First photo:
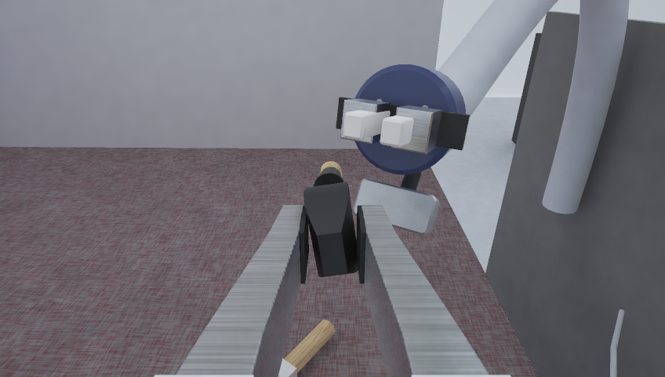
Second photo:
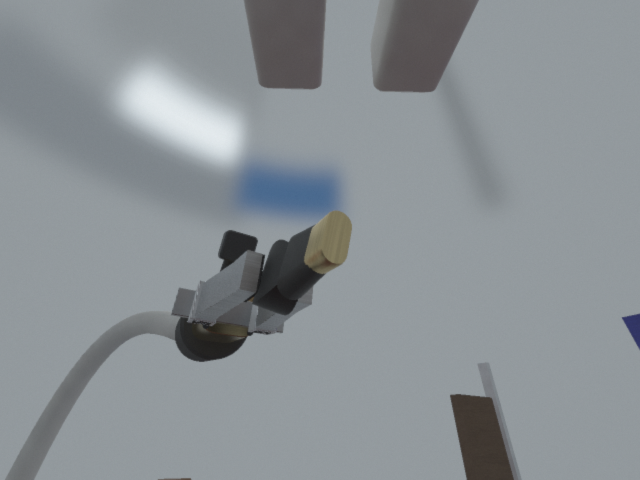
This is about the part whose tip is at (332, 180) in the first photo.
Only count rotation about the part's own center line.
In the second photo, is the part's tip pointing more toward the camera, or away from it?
toward

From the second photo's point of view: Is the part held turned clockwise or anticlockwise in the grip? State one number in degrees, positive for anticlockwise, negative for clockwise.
-8
